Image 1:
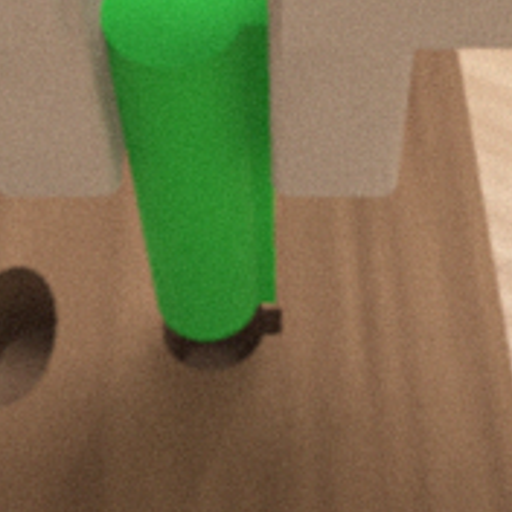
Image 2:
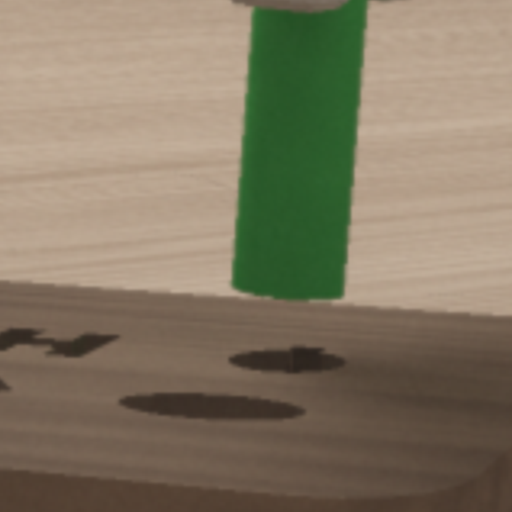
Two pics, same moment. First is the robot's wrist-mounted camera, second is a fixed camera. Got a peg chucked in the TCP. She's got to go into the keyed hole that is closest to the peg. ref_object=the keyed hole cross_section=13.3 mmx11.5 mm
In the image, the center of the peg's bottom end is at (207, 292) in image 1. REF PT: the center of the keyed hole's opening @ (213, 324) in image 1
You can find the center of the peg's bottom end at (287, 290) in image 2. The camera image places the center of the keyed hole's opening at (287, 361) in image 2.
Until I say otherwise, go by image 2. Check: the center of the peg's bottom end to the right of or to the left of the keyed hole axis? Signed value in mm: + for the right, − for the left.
0
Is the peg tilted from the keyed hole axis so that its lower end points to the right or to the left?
Left
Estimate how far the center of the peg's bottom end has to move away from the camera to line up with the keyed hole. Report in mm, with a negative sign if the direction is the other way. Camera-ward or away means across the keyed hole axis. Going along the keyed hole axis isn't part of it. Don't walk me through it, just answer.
0
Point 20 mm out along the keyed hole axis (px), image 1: (197, 223)
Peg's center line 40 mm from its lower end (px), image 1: (179, 60)
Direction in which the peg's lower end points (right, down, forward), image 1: [0.00, 0.60, 0.80]
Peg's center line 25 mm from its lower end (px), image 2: (307, 34)
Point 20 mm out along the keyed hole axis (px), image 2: (289, 157)
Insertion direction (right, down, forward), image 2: [0.00, 0.99, 0.11]
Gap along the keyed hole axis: 7 mm
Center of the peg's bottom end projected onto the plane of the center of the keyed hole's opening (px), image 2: (286, 361)
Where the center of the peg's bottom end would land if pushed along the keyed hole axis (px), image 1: (212, 324)
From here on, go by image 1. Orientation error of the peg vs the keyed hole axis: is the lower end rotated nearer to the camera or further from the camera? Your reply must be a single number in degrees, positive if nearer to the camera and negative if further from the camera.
-4
